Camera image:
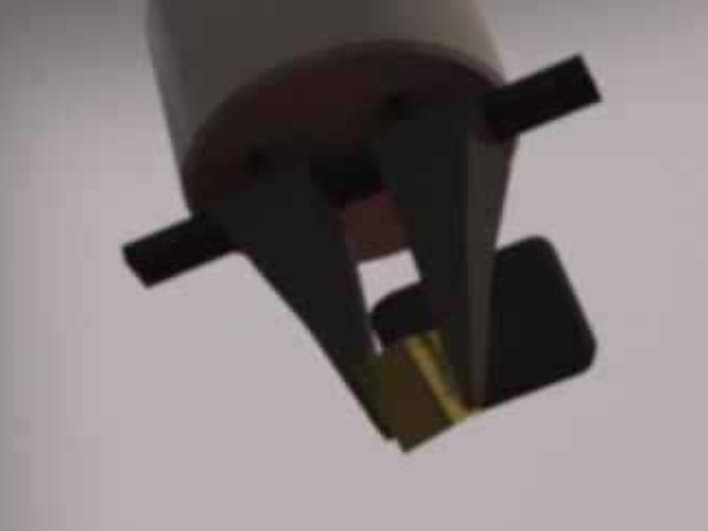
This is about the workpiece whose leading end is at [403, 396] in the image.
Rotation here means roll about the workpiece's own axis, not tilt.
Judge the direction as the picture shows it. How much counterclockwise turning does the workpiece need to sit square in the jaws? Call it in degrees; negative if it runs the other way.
-8
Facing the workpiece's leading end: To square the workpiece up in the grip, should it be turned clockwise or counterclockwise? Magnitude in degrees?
8° clockwise
